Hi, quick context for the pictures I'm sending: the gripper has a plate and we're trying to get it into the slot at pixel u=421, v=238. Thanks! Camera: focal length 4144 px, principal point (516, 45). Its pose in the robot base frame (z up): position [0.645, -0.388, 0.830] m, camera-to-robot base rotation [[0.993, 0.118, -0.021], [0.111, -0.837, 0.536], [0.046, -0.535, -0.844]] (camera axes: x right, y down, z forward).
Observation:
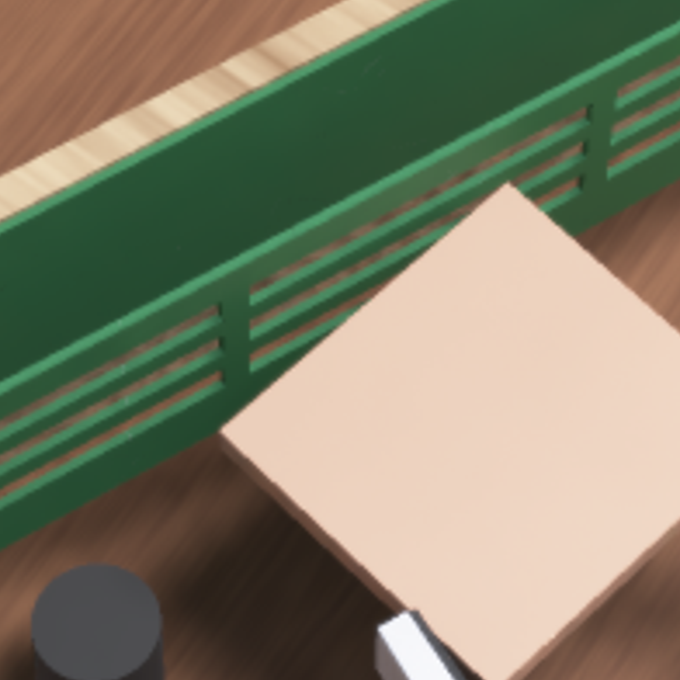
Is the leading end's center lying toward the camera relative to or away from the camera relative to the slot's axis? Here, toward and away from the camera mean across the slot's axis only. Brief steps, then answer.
Leading end at (365, 312), slot at (421, 238)
Gap along the axis ≈ 7.3 mm
Pushed straight in, it lands at (341, 278)
Its miss has a component of 13.9 px toward the camera
Scale that way ≈ 2.51 px/mm
Offset = 13.9 / 2.51 = 5.5 mm
So: toward
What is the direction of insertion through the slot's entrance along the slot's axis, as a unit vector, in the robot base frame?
[-0.64, 0.77, 0.00]
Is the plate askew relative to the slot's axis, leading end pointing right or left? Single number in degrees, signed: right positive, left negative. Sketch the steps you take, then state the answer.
Leading end at (365, 312)
50 mm back along its center line: (589, 516)
If it were straight, that would be at (535, 553)
The difference has a component of 65.2 px right
At about 6.42 px/mm, that's 65.2 / 6.42 = 10.2 mm
Its rear end leans asin(10.2 / 50) = 12° that way, so its leading end points left
So: -12
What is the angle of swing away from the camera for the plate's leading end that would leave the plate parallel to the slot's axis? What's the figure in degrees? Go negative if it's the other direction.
5
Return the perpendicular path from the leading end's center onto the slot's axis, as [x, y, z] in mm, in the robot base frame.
[11.8, 9.7, -1.0]
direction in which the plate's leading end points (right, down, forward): [-0.71, -0.62, 0.33]
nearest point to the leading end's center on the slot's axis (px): (445, 271)
